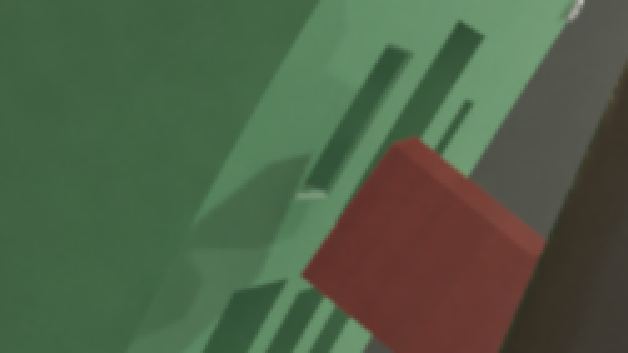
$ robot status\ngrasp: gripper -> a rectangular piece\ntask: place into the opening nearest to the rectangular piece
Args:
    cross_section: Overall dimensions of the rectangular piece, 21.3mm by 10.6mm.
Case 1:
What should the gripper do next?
Tilt the rectangular piece's rear end 5° up in the image and 5° closer to the camera, pivoting on its leading end. Roll it 6° clockwise, as seen from its rear end. Shift the rectangular piece 8.6 mm up in the image. Then guide it straight in.
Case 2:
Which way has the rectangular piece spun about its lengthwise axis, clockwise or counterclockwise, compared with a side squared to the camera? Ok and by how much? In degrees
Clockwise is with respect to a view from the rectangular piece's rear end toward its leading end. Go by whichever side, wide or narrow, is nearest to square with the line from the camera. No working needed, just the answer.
18° counterclockwise
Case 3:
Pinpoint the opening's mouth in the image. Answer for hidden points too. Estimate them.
(356, 123)
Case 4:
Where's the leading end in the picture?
(358, 204)
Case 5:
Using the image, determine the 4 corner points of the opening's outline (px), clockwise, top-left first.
(387, 46), (411, 56), (328, 193), (298, 195)
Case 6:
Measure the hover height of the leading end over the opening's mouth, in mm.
6.3
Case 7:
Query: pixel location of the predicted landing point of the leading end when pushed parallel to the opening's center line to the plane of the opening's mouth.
(319, 178)
